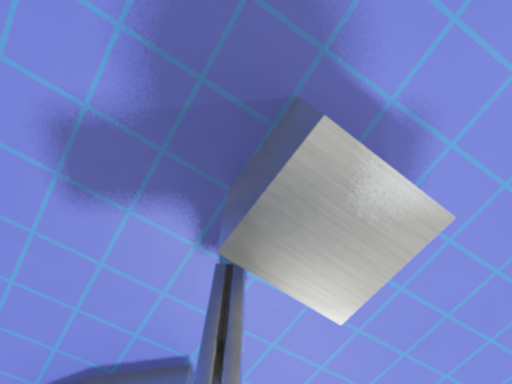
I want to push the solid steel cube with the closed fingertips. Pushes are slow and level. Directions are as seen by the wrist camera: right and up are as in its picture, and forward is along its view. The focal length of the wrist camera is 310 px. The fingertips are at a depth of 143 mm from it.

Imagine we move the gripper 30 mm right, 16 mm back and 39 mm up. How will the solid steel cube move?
It slides along with almost no turn.
